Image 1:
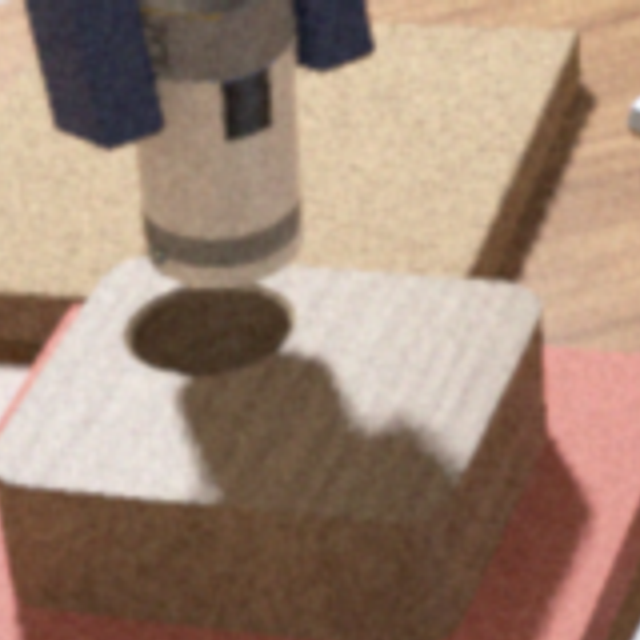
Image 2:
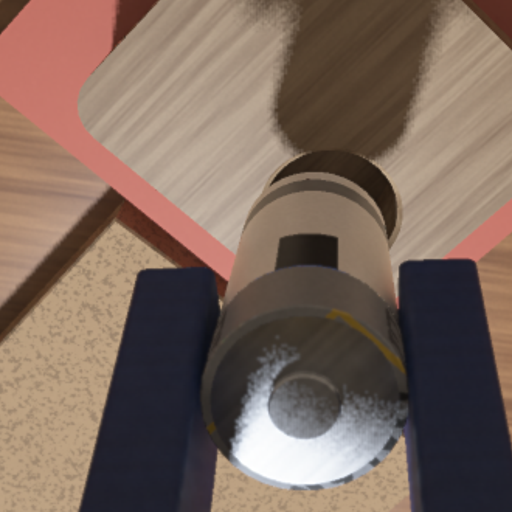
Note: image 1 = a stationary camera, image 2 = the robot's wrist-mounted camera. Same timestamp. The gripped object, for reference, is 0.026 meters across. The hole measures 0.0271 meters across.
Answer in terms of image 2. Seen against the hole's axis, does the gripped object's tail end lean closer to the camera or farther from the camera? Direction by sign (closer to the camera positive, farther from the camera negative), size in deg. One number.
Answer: +6

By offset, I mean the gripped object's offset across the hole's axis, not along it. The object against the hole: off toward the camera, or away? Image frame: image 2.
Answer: toward the camera

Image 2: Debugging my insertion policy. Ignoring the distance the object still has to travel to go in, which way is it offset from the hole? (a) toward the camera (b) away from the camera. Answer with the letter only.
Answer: a
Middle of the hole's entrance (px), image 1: (209, 327)
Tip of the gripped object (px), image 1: (223, 241)
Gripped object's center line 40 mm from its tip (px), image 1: (208, 27)
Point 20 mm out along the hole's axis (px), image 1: (196, 221)
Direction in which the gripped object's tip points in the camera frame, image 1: [0.09, 0.68, 0.73]
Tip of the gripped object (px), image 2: (314, 239)
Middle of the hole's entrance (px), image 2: (330, 213)
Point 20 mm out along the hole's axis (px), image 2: (329, 266)
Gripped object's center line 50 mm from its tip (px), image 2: (304, 402)
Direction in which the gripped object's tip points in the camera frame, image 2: [-0.01, -0.24, 0.97]
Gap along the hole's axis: 17.1 mm
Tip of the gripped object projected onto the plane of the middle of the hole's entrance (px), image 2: (316, 196)
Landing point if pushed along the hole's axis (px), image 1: (234, 332)
